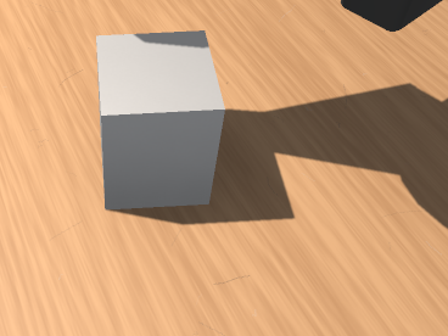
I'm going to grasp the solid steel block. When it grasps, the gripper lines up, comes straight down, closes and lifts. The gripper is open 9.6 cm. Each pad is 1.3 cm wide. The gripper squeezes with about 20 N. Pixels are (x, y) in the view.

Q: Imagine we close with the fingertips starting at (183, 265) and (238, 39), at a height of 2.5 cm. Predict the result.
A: It slips out as the fingers close.
